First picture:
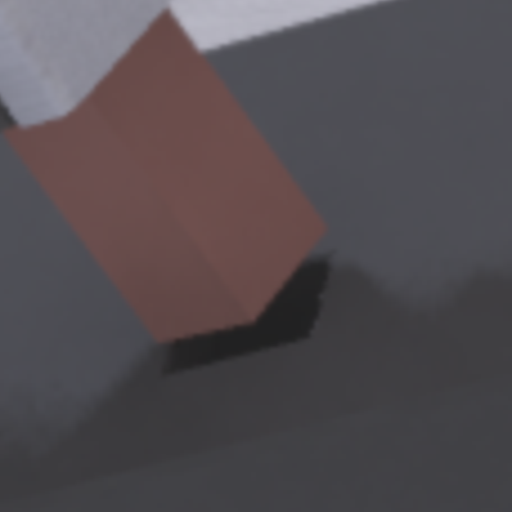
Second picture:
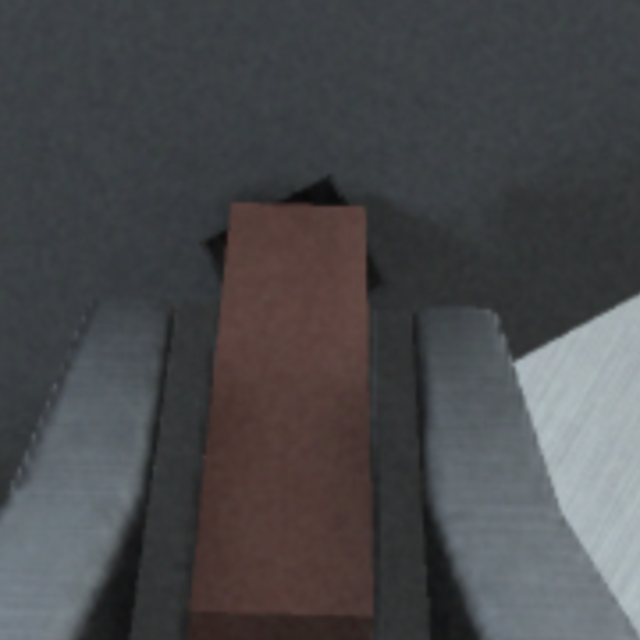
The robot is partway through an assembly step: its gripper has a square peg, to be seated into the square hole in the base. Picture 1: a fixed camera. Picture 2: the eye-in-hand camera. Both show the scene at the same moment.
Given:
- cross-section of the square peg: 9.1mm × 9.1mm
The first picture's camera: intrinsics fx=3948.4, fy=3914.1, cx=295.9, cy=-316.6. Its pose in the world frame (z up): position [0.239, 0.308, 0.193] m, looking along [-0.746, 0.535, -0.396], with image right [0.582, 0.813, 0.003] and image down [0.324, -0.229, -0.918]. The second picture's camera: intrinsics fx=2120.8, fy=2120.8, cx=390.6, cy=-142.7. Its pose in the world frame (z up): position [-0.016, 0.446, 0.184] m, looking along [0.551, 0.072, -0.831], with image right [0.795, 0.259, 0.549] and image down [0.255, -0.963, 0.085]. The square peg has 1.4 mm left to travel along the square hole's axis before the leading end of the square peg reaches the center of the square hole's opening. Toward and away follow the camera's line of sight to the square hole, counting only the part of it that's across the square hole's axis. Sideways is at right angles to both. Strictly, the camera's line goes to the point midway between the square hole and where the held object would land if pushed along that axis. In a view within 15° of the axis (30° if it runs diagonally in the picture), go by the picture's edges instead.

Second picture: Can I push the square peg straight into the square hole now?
No. Tilt the square peg's tail end 13° to the right, pivoting on its tip. Roll it 27° anticlockwise, as seen from its tail end. Shift the square peg 0.9 mm away from the viewer. Then guide it straight in.
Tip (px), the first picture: (243, 285)
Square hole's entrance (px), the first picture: (248, 312)
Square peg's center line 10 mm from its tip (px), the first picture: (152, 162)
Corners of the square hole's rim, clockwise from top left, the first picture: (190, 290), (329, 253), (308, 335), (165, 372)
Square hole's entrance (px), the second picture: (296, 265)
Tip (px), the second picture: (295, 263)
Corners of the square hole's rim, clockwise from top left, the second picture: (205, 243), (329, 178), (384, 286), (263, 350)
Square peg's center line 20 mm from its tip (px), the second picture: (288, 437)
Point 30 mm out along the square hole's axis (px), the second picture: (401, 507)
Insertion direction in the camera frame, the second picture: [-0.24, -0.27, 0.93]
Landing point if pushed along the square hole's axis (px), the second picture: (291, 254)
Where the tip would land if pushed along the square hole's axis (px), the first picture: (251, 304)
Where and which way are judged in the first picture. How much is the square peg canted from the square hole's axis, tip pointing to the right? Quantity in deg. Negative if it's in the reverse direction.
+11
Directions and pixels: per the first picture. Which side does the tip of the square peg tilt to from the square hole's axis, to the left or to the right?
Right
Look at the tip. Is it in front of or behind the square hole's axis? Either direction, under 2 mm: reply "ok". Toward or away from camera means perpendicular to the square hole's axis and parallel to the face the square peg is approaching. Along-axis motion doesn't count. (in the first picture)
ok
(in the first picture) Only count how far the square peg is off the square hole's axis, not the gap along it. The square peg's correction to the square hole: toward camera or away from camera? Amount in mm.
Toward camera, 0.8 mm.
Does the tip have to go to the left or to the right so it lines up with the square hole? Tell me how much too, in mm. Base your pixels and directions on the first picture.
0.4 mm left
